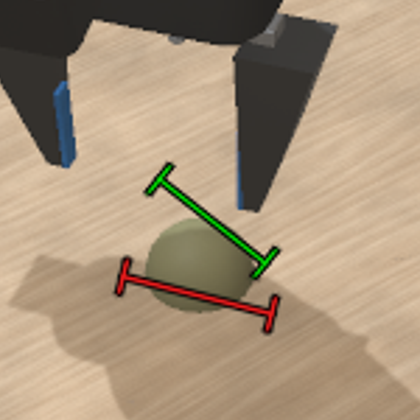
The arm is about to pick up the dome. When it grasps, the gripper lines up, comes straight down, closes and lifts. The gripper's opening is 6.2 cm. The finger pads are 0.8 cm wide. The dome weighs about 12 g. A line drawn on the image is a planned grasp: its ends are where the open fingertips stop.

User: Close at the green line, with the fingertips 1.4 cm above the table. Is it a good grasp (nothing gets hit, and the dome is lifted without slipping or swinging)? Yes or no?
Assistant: No
